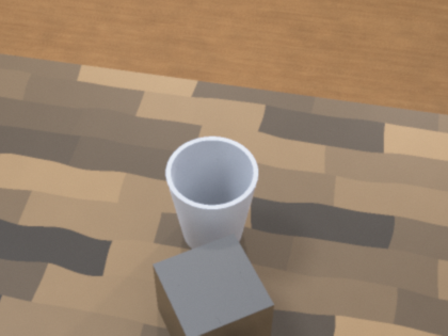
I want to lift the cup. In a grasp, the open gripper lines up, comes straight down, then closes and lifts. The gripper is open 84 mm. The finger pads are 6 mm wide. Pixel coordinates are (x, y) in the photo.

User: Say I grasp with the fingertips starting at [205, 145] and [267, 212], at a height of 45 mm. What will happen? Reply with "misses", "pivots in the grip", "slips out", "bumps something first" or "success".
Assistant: slips out
